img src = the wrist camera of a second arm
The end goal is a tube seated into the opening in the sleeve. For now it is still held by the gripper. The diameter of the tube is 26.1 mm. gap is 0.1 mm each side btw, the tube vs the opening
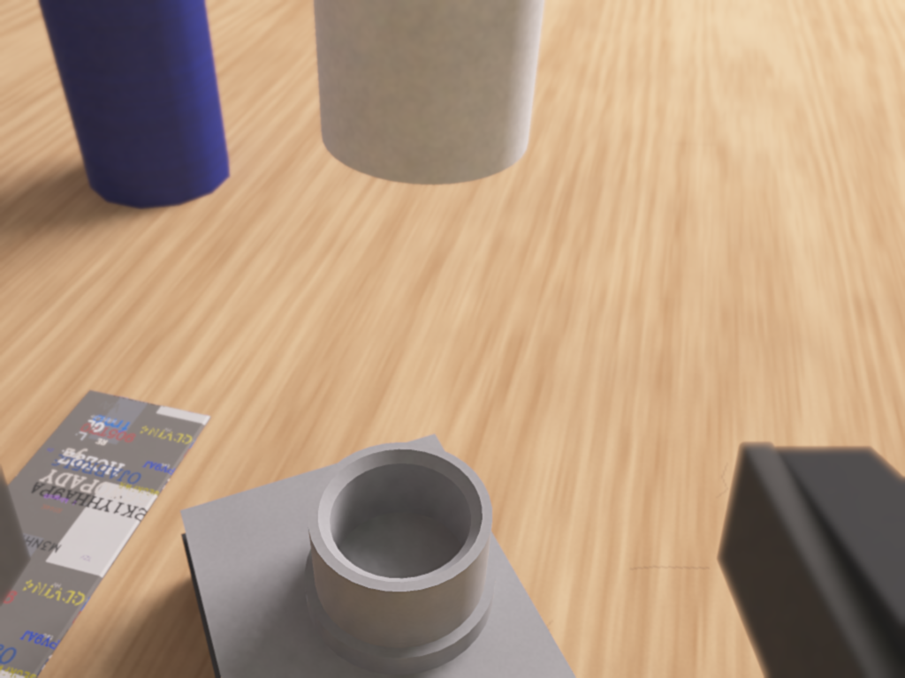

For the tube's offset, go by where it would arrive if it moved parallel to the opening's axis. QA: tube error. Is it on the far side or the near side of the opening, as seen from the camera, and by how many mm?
Far side, 1 mm
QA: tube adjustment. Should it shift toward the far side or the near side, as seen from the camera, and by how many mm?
Near side, 1 mm
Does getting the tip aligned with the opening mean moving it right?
No
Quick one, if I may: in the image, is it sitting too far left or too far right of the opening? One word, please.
right
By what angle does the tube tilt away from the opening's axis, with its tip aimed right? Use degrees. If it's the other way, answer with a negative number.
0
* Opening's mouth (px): [400, 510]
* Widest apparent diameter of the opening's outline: 142 px
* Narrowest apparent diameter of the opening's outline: 114 px
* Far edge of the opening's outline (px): [401, 456]
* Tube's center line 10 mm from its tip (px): [427, 55]
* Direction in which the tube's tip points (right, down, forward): [-0.05, 0.76, 0.64]
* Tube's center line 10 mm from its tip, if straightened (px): [426, 55]
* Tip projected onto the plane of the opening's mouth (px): [418, 507]
